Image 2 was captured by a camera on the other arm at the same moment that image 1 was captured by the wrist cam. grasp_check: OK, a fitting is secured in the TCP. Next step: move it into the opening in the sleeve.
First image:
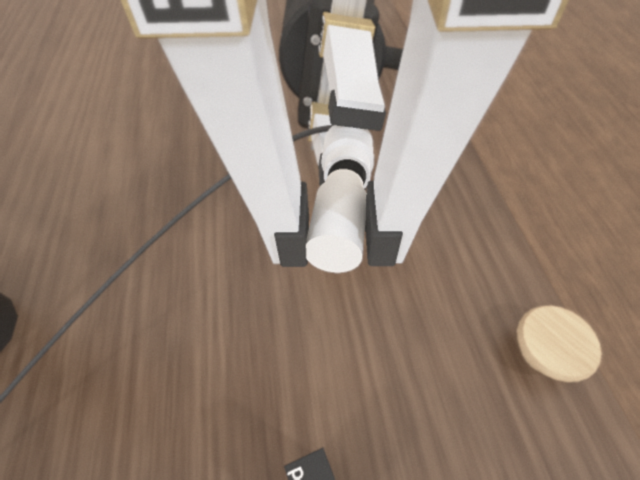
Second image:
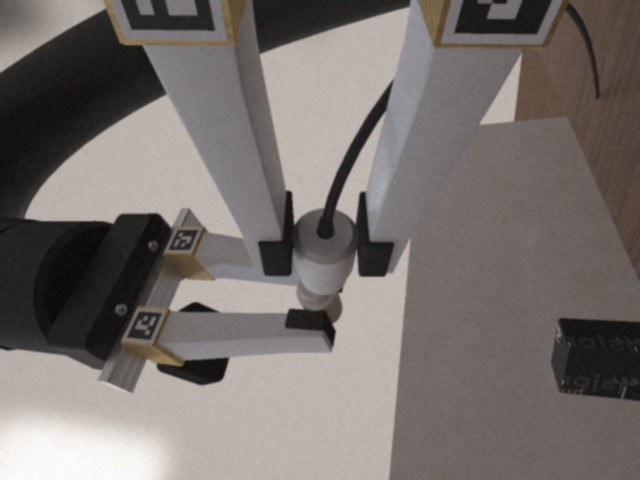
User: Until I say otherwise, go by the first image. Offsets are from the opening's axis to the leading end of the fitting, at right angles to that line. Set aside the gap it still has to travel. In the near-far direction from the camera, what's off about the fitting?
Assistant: It's too near the camera.
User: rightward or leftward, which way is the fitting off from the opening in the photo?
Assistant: leftward
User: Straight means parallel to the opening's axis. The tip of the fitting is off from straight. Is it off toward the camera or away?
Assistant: toward
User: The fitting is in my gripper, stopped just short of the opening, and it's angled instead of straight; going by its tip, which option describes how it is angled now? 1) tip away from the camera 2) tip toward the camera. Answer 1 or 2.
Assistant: 2
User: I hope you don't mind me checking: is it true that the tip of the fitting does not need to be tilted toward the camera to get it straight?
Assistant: Yes
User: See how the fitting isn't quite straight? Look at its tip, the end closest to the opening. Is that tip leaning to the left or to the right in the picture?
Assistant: Right
